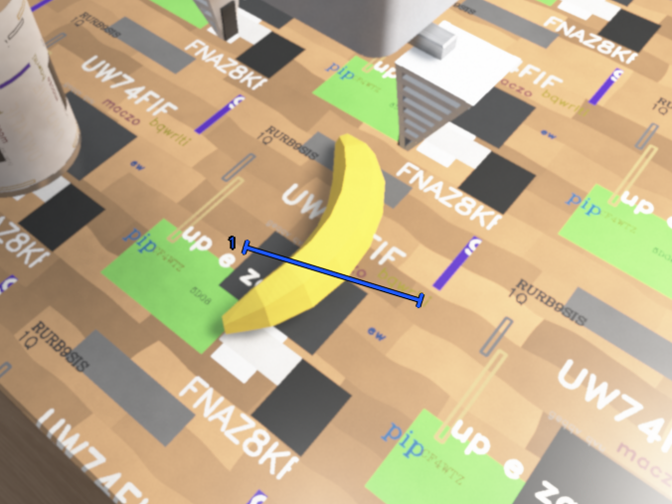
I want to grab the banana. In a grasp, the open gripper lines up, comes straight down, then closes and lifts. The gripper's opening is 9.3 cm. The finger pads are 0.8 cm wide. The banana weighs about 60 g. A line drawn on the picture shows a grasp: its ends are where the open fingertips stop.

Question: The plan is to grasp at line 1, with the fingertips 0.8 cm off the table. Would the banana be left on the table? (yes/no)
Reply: no
